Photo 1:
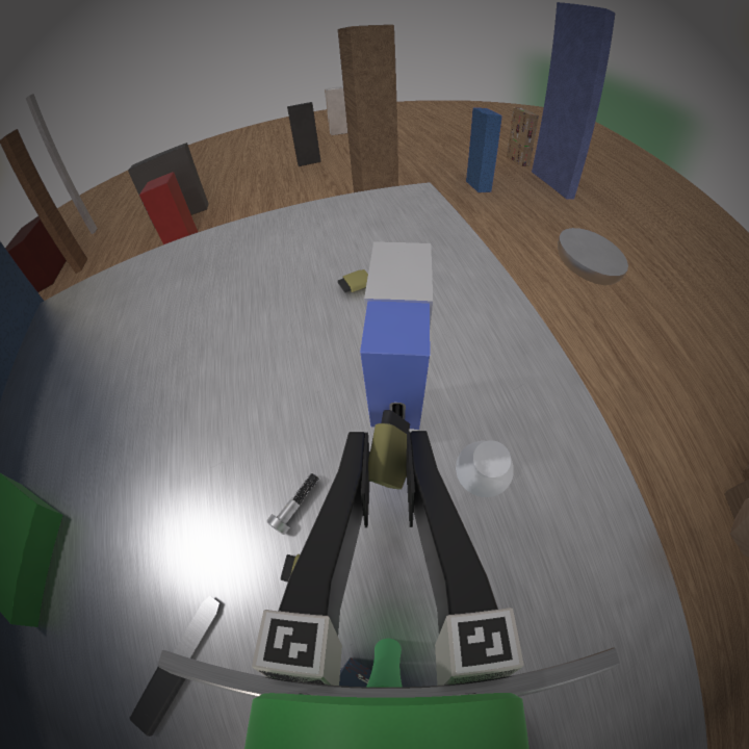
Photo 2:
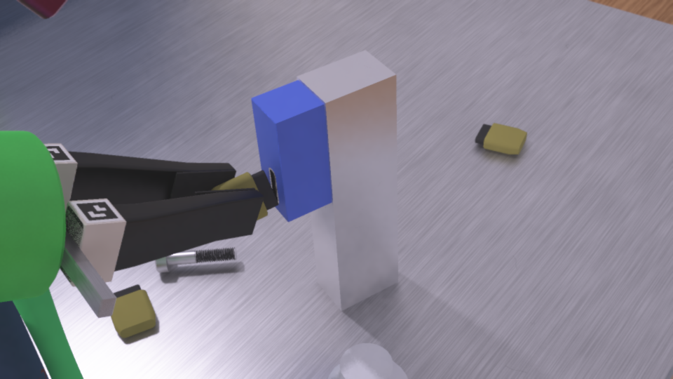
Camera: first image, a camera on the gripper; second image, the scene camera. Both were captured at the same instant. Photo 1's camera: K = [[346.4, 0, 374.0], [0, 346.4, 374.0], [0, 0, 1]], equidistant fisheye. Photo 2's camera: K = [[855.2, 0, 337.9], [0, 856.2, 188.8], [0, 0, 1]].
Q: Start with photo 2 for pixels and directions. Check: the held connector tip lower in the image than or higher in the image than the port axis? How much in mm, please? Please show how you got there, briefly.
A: Tip at (270, 187), port at (274, 185)
Gap along the axis ≈ 1.8 mm
Pushed straight in, it lands at (274, 185)
Its miss has a component of 0.1 px toward the bottom of the picture
Scale that way ≈ 2.1 px/mm
Offset = 0.1 / 2.1 = 0.0 mm
So: 0.0 mm
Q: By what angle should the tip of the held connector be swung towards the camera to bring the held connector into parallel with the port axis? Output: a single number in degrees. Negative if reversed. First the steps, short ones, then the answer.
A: Tip at (270, 187)
10 mm back along its center line: (251, 196)
If it were straight, that would be at (252, 195)
The difference has a component of 1.0 px further from the camera
At about 0.59 px/mm, that's 1.0 / 0.59 = 1.7 mm
Its rear end leans asin(1.7 / 10) = 10° that way, so its tip points nearer to the camera
So: -10
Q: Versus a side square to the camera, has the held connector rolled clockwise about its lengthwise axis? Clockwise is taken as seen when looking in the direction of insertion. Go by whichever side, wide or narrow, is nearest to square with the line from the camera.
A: yes
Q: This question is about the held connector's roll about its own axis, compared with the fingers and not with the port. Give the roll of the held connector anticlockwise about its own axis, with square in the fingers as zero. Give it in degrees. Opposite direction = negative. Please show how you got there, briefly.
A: Across its tip, its midline runs from (263, 169) to (278, 204)
Square in the fingers, that would run from (266, 173) to (275, 200)
So it's rolled about 31° anticlockwise
So: +31
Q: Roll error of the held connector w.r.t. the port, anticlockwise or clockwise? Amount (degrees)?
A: anticlockwise, 30 deg
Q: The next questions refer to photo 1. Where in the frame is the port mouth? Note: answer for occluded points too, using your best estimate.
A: (397, 413)
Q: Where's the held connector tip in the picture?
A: (397, 417)
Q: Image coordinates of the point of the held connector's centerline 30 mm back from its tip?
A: (385, 484)
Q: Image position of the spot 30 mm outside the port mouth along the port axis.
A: (392, 479)
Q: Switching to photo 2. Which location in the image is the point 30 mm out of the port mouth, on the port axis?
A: (217, 210)
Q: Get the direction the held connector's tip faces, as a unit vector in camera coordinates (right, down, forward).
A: [0.88, -0.43, 0.20]
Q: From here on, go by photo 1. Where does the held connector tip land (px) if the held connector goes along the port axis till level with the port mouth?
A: (397, 413)
